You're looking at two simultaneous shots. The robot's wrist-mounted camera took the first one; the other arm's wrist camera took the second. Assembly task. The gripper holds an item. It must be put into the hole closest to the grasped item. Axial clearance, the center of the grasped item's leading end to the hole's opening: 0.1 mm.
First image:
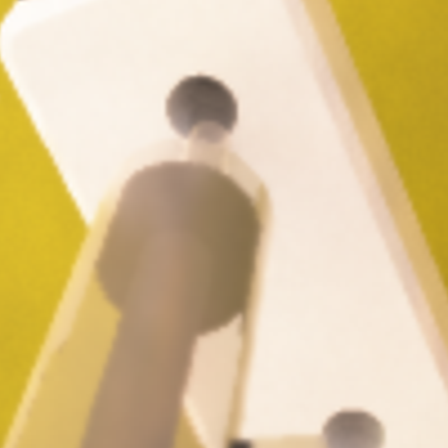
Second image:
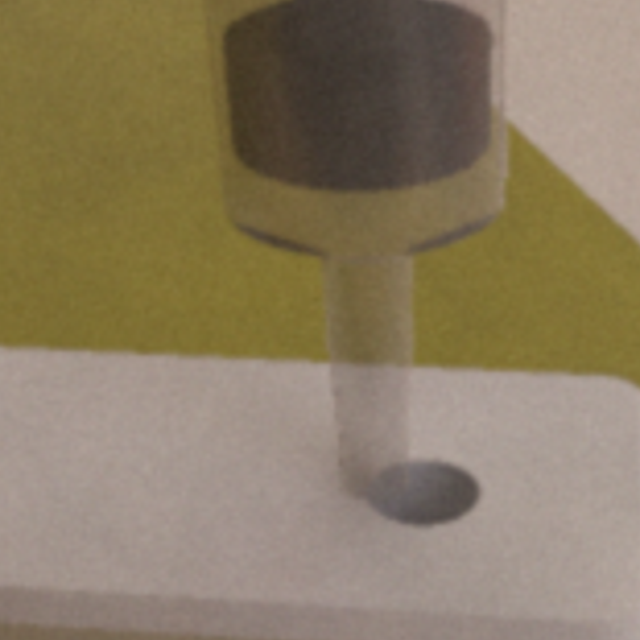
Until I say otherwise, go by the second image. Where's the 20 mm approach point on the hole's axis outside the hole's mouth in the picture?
(419,213)
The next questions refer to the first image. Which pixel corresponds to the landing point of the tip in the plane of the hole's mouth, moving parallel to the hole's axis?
(209,141)
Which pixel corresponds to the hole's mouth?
(202,110)
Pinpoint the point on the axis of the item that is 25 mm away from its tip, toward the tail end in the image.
(182,240)
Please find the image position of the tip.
(209,141)
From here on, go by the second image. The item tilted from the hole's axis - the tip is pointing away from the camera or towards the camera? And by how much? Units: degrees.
0.0°
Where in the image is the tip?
(375,481)
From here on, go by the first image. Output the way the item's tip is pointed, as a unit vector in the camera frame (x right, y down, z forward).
[0.02, -0.55, 0.84]
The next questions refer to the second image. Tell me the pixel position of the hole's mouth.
(423,491)
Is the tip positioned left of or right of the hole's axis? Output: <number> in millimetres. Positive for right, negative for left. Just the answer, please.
-3
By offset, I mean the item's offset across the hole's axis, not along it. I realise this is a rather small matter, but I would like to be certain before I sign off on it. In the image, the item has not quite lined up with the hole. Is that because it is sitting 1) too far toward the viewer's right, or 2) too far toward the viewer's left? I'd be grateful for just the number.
2
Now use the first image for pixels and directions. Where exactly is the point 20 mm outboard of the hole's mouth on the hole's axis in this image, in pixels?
(180,184)
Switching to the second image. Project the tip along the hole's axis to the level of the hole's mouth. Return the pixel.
(375,483)
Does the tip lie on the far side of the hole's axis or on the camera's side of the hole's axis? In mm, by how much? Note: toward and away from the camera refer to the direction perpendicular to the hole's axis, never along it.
1 mm to the far side
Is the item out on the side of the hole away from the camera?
Yes
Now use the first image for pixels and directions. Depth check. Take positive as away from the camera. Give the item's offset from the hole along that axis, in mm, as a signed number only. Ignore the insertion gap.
+3
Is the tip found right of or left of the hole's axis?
right
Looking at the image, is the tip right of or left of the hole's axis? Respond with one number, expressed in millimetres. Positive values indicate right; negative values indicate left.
2
